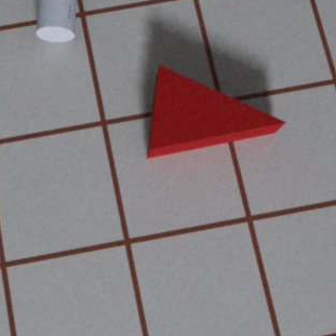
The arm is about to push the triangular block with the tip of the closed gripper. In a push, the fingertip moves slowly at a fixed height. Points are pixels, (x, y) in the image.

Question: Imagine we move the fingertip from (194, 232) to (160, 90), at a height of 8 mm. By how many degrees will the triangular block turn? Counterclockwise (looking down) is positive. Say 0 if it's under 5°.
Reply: -56
